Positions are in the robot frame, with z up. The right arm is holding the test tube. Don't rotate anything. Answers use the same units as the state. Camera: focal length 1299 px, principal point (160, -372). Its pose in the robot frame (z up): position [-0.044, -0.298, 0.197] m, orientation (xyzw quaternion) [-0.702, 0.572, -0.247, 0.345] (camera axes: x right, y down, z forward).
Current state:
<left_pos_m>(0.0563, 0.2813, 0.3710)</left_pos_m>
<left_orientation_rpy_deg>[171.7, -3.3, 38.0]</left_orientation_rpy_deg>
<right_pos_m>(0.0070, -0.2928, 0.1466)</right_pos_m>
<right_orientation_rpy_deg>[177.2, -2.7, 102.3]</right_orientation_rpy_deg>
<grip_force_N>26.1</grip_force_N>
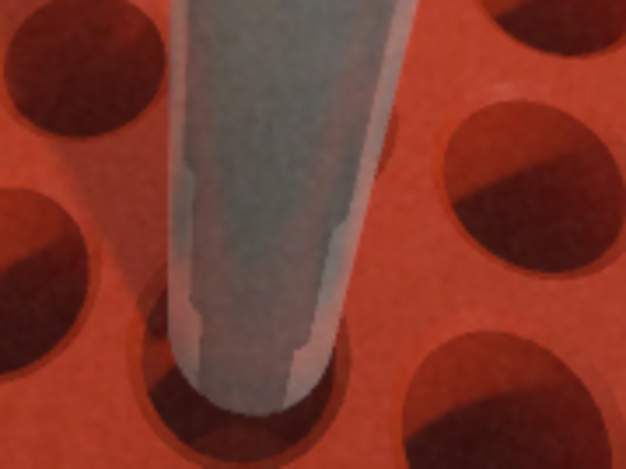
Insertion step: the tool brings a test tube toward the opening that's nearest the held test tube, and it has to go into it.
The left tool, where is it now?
(0.0563, 0.2813, 0.3710)

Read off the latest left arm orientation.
[171.7, -3.3, 38.0]

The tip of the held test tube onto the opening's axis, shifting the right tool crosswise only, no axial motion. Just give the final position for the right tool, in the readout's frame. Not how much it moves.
(0.0057, -0.2917, 0.1466)
